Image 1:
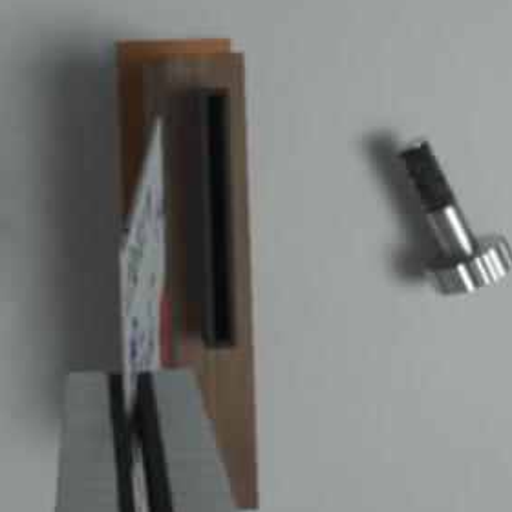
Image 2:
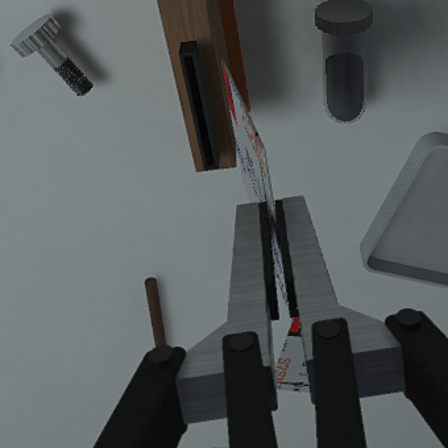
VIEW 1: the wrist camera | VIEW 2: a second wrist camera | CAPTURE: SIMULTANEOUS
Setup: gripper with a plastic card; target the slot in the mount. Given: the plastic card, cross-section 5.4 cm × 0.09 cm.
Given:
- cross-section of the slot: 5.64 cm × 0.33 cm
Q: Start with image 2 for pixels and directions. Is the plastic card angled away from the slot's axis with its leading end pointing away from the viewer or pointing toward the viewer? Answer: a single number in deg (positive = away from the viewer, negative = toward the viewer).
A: 14
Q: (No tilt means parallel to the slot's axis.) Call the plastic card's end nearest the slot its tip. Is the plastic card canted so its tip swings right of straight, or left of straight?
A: Left
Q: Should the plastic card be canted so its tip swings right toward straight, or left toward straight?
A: Right
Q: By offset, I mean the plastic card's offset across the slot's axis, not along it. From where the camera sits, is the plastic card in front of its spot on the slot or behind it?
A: in front
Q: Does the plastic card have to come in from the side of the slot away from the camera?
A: No
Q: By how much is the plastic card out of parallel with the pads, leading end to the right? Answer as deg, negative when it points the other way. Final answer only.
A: -8
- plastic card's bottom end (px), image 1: (161, 238)
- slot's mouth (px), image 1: (218, 218)
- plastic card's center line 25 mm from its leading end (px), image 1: (154, 279)
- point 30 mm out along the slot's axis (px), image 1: (243, 231)
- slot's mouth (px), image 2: (200, 114)
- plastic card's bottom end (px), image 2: (233, 122)
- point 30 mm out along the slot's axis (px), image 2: (195, 159)
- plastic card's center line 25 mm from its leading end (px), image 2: (242, 147)
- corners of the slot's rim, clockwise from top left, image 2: (183, 57), (191, 56), (214, 165), (207, 166)
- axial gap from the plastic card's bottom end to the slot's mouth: 12 mm
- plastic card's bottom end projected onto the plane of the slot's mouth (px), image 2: (233, 104)
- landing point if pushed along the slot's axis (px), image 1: (155, 232)
